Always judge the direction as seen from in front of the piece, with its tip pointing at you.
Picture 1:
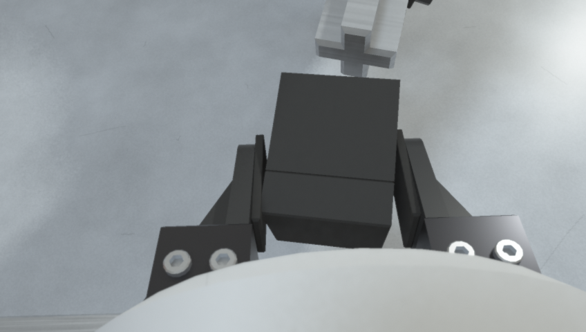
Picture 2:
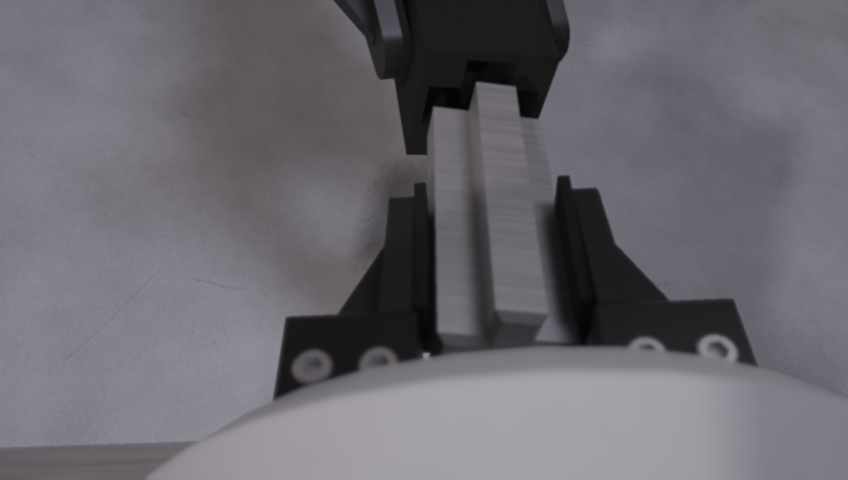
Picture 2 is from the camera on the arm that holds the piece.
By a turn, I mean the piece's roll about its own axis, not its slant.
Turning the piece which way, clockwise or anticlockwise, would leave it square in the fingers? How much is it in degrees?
12.6 degrees clockwise

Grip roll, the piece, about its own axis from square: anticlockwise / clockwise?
anticlockwise

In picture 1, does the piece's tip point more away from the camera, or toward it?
toward
